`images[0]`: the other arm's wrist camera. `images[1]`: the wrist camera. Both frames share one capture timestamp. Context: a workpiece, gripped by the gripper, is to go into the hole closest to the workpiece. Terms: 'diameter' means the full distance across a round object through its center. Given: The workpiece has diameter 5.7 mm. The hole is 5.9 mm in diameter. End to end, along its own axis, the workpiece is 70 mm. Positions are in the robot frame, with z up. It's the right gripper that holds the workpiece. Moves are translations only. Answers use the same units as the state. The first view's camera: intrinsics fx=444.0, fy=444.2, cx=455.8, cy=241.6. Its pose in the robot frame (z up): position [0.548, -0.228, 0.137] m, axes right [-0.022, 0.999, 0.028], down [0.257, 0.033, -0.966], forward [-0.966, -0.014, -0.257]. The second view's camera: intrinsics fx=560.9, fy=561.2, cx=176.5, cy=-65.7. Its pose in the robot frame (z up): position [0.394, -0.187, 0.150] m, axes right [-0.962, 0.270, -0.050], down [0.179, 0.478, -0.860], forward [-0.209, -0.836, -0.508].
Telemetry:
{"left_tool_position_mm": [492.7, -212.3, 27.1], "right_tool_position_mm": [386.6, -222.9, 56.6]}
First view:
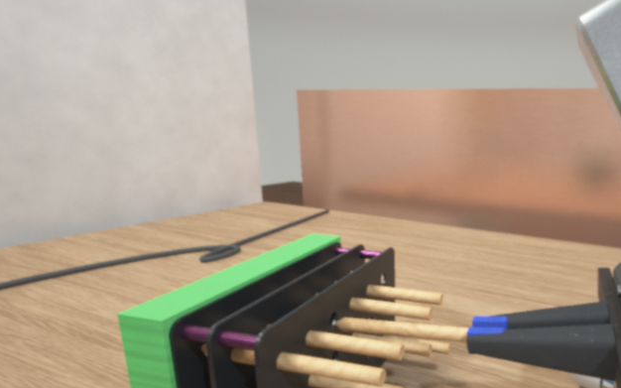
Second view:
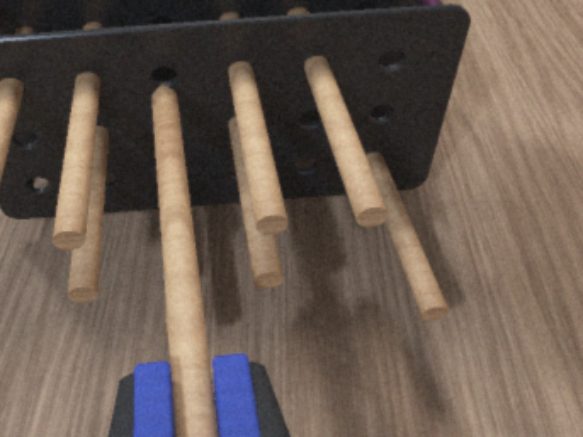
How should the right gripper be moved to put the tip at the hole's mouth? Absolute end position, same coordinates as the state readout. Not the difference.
[385.9, -224.1, 58.1]

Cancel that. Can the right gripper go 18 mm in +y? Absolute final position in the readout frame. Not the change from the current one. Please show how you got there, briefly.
Now at [386.6, -222.9, 56.6]
Move by [0.0, 18.0, 0.0]
x: 386.6 + 0.0 = 386.6
y: -222.9 + 18.0 = -204.9
z: 56.6 + 0.0 = 56.6
Final answer: [386.6, -204.9, 56.6]
